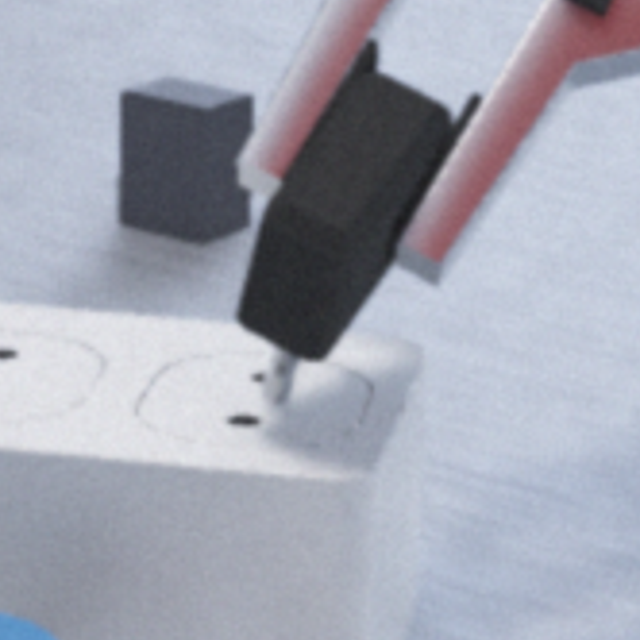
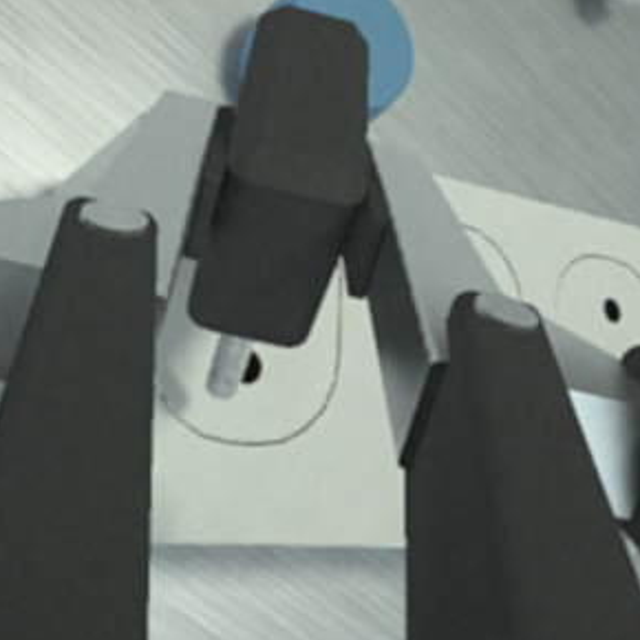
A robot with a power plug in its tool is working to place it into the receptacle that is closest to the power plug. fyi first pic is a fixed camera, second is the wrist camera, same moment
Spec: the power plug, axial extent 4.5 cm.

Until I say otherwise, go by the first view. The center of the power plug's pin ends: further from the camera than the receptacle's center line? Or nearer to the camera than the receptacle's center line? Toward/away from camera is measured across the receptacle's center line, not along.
further
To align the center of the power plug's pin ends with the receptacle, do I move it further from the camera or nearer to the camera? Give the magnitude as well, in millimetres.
5 mm nearer
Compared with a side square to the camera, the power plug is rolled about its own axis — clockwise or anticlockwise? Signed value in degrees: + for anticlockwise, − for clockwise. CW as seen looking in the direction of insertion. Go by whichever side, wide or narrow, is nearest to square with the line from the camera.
-15
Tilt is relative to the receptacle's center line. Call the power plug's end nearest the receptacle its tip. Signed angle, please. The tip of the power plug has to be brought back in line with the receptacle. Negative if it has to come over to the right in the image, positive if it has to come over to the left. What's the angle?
-9°
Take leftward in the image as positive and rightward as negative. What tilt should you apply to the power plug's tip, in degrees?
-9°
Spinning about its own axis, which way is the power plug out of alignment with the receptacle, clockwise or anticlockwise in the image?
It's out clockwise.
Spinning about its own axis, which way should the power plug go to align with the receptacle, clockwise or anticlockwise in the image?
It should go anticlockwise.
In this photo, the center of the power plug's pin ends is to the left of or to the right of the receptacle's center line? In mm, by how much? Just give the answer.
7 mm right
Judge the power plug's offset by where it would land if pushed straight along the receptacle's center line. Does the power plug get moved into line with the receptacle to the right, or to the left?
left
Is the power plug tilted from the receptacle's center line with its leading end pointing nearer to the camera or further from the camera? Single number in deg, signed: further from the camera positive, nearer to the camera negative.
32
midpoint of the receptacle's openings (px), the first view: [255, 399]
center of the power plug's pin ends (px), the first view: [305, 352]
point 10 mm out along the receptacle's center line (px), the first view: [258, 333]
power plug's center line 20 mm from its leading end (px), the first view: [330, 265]
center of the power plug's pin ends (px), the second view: [230, 332]
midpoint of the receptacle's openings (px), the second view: [251, 302]
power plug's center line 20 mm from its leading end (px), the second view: [262, 231]
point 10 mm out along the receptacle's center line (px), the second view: [284, 290]
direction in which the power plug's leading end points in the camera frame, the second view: [-0.26, 0.78, 0.57]
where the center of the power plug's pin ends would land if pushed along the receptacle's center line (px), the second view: [212, 337]
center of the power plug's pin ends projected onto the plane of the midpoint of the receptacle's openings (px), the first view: [303, 389]
